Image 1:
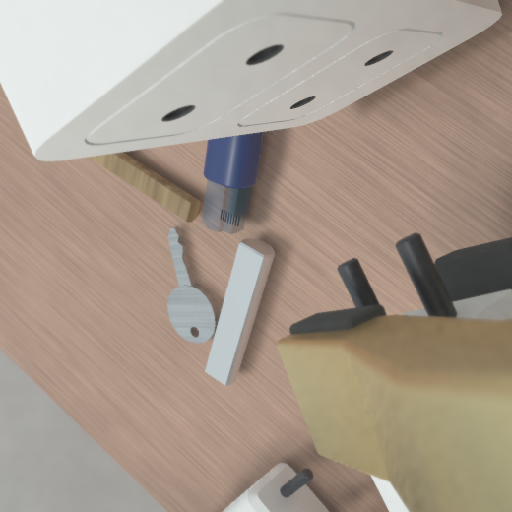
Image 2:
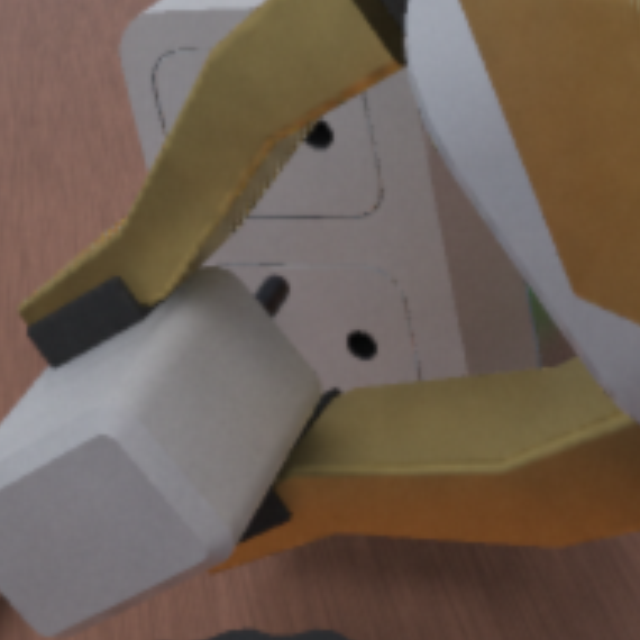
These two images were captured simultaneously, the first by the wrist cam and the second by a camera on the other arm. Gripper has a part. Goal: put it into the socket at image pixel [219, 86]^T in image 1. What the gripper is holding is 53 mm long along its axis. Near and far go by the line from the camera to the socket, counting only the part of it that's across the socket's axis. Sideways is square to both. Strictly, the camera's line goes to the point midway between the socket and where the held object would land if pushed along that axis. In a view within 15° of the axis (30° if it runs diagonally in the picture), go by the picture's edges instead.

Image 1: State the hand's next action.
Tilt the part's tail end 4.7° to the left, pivoting on its leading end. Roll it 27.1° clockwise, as seen from its tail end. Shift the part 13.6 mm to the left and 8.8 mm nearer to the camera. Then slide it straight in.
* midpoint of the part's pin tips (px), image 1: (373, 250)
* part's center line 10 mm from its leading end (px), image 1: (398, 301)
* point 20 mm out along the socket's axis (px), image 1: (269, 209)
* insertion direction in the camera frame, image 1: [-0.38, -0.91, -0.16]
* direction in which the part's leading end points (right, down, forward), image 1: [-0.45, -0.88, -0.14]
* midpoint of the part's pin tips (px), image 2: (233, 311)
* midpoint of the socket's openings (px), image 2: (266, 134)
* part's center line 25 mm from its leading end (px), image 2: (166, 407)
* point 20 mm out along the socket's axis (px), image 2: (211, 188)
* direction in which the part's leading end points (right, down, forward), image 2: [0.23, -0.38, 0.90]
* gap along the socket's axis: 32.9 mm
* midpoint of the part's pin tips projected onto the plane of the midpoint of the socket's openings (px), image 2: (321, 212)
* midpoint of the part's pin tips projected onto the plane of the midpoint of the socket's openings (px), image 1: (302, 63)
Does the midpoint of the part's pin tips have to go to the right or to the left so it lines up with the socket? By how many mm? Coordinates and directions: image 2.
15.7 mm left
